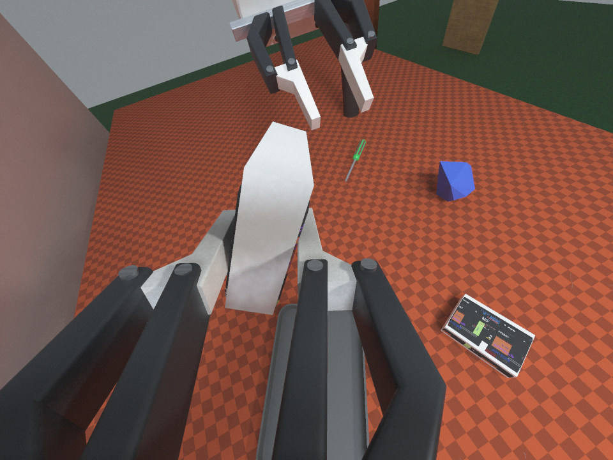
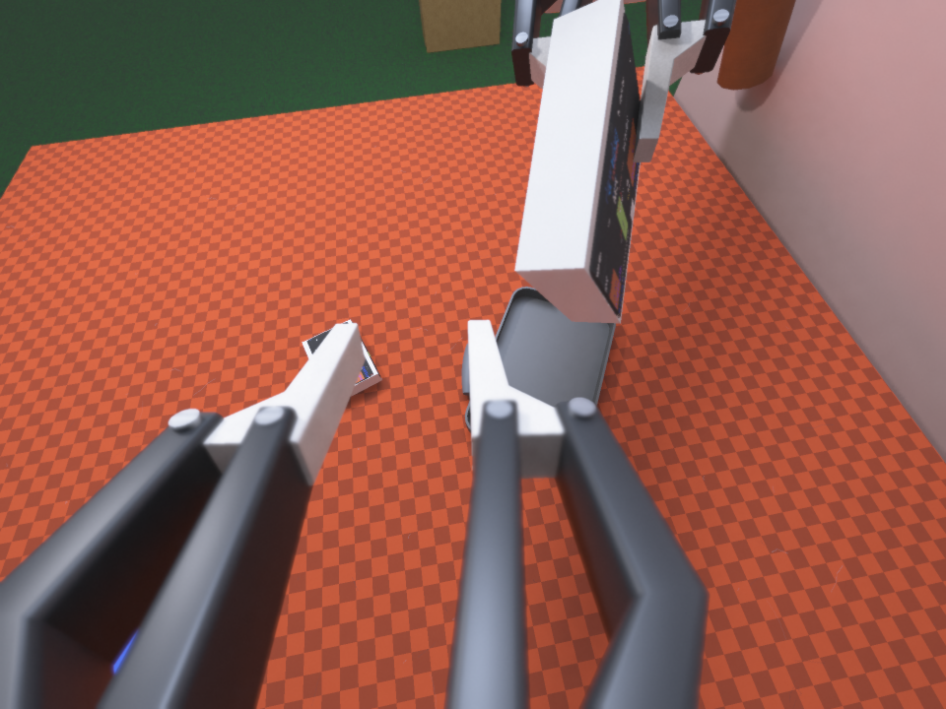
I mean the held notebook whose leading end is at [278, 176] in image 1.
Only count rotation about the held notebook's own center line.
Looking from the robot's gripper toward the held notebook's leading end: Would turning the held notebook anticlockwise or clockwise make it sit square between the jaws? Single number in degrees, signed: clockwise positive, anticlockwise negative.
-17

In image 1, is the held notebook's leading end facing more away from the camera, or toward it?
away

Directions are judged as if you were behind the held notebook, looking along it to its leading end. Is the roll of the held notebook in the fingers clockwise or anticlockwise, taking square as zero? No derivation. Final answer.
clockwise

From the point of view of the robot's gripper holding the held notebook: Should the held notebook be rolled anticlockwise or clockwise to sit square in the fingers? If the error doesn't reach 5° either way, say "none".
anticlockwise

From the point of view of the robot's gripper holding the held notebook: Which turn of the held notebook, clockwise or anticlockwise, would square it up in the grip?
anticlockwise
